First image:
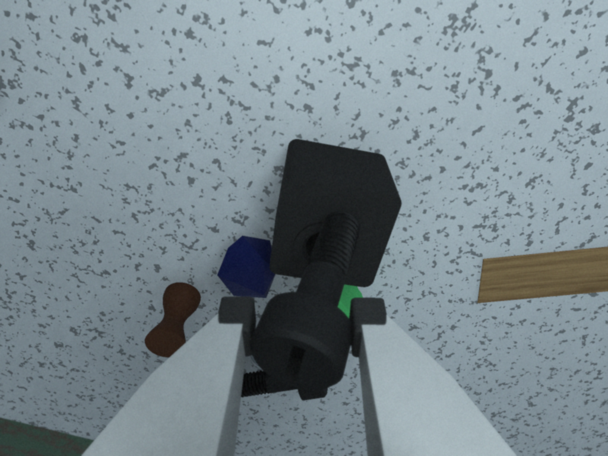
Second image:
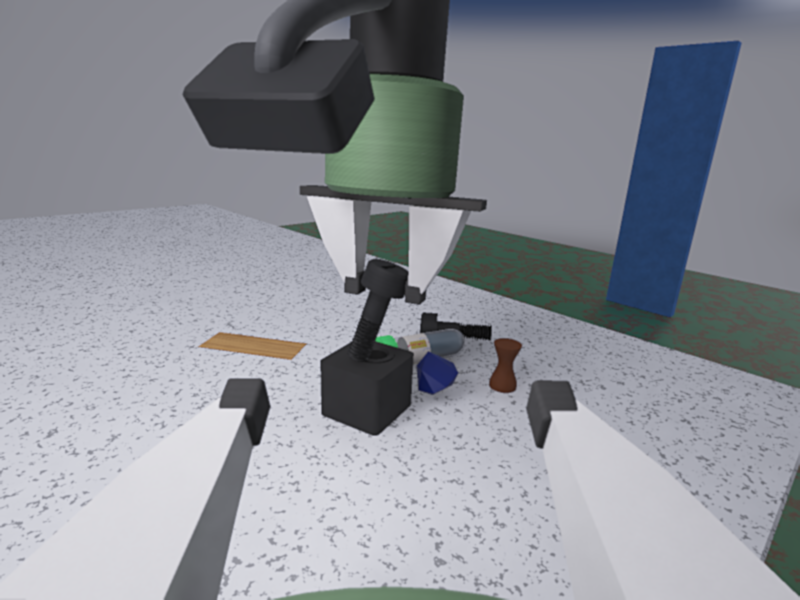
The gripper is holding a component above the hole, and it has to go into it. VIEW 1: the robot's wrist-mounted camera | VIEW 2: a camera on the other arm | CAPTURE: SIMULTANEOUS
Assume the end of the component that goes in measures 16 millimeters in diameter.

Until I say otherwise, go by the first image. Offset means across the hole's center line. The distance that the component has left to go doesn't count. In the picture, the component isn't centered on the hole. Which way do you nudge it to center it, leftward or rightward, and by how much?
Leftward, 8.7 mm

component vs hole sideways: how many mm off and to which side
8.7 mm, right

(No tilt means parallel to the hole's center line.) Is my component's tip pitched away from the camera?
No.

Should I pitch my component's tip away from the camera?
Yes.

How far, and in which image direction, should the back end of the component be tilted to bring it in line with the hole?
16.9° to the right

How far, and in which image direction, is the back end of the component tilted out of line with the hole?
16.9° to the left

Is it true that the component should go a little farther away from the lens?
Yes

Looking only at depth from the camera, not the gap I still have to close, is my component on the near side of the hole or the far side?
It's on the near side.
